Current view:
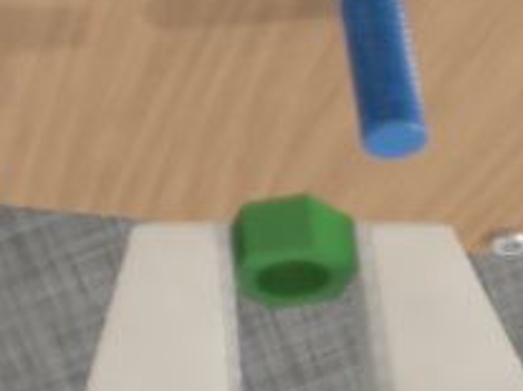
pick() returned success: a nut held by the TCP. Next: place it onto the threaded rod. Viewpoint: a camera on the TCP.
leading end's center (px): (287, 224)
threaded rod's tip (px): (395, 143)
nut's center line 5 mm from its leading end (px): (292, 278)
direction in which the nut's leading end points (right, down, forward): [0.00, -0.75, 0.66]
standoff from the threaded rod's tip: 7.6 mm
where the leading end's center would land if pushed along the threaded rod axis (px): (278, 148)
